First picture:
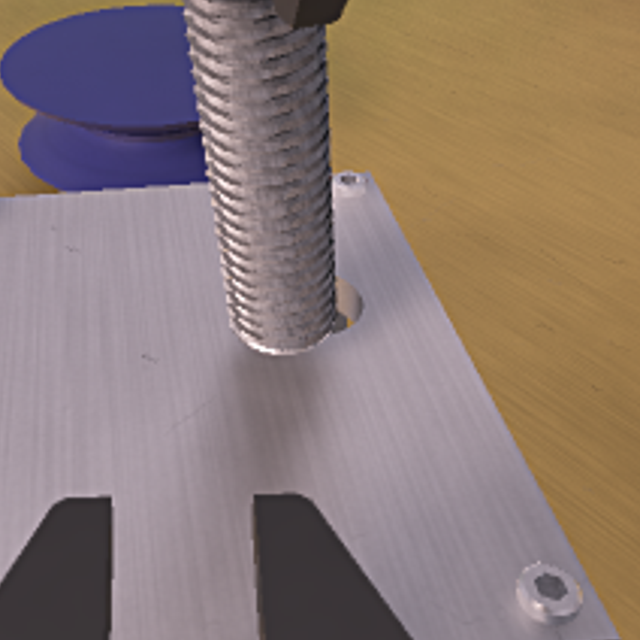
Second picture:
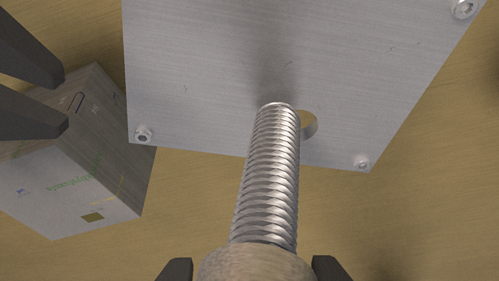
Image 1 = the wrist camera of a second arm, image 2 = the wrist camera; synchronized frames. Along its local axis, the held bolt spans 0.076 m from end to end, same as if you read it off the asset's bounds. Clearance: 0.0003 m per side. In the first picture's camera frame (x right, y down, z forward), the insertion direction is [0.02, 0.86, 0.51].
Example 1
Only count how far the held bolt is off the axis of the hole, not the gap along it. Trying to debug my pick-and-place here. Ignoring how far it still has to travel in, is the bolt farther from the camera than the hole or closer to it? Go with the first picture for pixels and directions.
Closer
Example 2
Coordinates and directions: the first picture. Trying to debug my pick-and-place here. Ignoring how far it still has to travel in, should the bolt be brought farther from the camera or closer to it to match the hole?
Farther
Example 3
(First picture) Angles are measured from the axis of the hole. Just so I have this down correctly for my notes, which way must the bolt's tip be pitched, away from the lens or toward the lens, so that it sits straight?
Toward
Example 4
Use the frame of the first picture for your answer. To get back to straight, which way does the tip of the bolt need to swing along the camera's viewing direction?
Toward the camera
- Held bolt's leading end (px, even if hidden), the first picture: (283,314)
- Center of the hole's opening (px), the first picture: (309,301)
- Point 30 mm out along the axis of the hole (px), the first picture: (319,129)
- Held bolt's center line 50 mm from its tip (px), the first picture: (255,19)
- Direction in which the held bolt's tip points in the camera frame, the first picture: [0.13, 0.75, 0.65]
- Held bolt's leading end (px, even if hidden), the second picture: (277,120)
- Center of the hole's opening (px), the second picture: (295,126)
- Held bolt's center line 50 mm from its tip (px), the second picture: (262,238)
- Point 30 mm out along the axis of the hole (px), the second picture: (305,193)
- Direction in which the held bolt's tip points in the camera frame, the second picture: [0.13, -0.59, 0.80]
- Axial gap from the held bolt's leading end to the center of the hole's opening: 4.8 mm
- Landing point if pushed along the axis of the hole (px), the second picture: (276,111)
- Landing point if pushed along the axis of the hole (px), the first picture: (281,340)
